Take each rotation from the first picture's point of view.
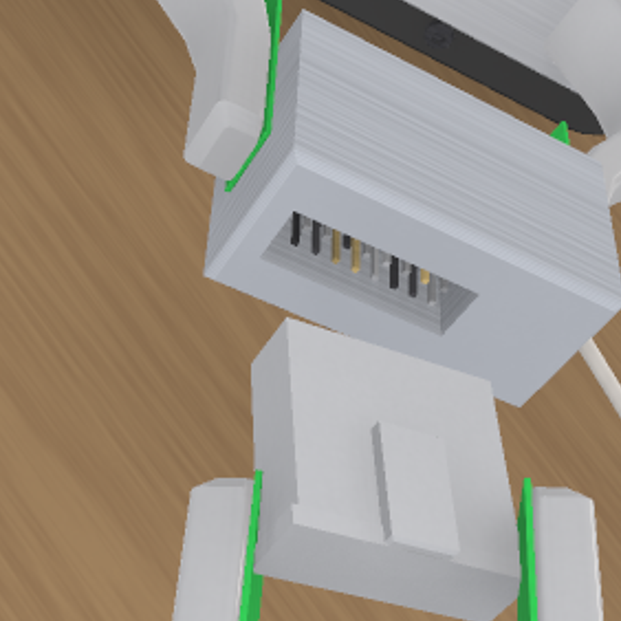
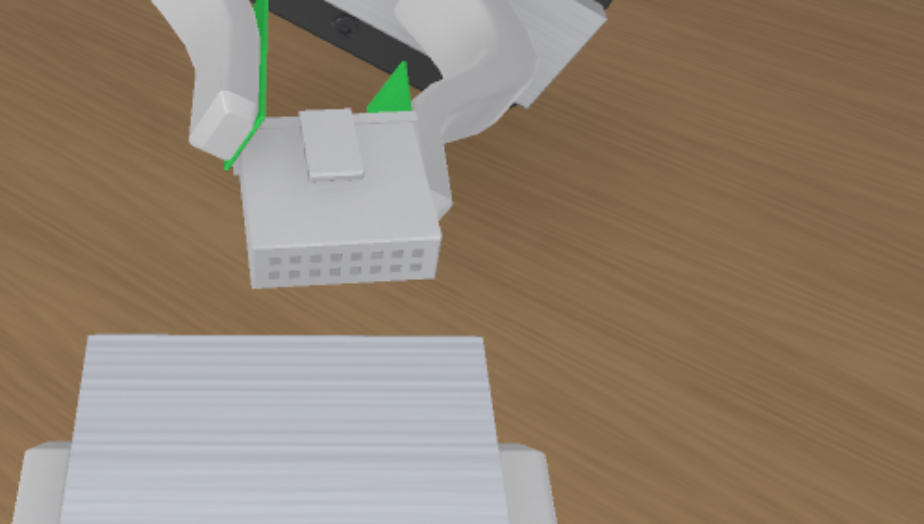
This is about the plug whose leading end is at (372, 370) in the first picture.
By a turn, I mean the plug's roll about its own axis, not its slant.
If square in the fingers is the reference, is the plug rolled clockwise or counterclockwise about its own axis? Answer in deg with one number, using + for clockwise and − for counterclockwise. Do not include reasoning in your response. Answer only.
+30
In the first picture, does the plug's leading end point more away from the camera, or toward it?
Away
